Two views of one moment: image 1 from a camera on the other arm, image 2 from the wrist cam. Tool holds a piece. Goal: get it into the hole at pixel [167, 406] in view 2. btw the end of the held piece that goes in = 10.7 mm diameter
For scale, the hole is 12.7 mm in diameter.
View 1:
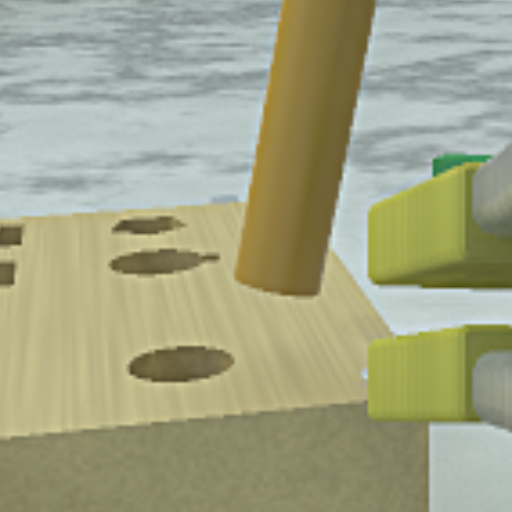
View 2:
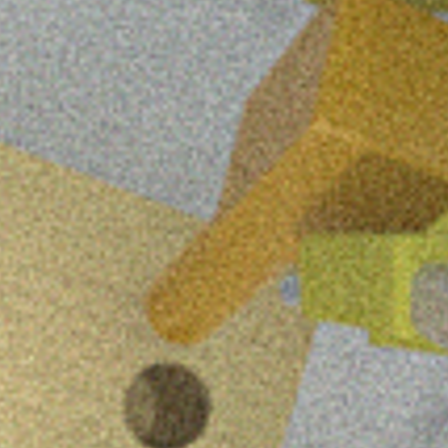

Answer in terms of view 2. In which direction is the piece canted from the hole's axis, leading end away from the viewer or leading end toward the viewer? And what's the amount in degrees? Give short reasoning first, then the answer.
Leading end at [182, 308]
50 mm back along its center line: [326, 163]
If it were straight, that would be at [314, 274]
The difference has a component of 33.0 px away from the viewer
At about 8.9 px/mm, that's 33.0 / 8.9 = 3.7 mm
Its tail end leans asin(3.7 / 50) = 4° that way, so its leading end points toward the viewer
Answer: 4° toward

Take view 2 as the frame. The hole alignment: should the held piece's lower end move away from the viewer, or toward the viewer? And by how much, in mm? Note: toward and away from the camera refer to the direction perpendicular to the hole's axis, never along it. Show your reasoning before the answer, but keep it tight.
View 2: leading end at [182, 308], hole at [167, 406]
View 1: leading end at [276, 284], hole at [180, 363]
Let g be the gap along the axis, d the offset away from view 2's camera, and s the offset downward in view 2
s ≈ -13.1 mm
In view 2 it looks 2.0 mm out along the axis: 0.26 g + 0.96 d + 0.12 s = 2.0
In view 1 it looks 8.8 mm out along the axis: 0.94 g - 0.29 d - 0.16 s = 8.8
Solving: g = 7.6 mm, d = 1.7 mm
Answer: 1.7 mm toward

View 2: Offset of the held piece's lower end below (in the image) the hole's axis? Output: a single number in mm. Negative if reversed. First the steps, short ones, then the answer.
Leading end at [182, 308], hole at [167, 406]
Gap along the axis ≈ 7.6 mm
Pushed straight in, it lands at [167, 312]
Its miss has a component of 94.1 px toward the top of the picture
Scale that way ≈ 7.16 px/mm
Offset = 94.1 / 7.16 = 13.1 mm
Answer: -13.1
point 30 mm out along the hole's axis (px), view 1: [159, 110]
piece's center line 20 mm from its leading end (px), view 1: [307, 121]
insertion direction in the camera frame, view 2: [-0.37, 0.12, 0.92]
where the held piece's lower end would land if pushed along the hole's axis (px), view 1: [280, 343]
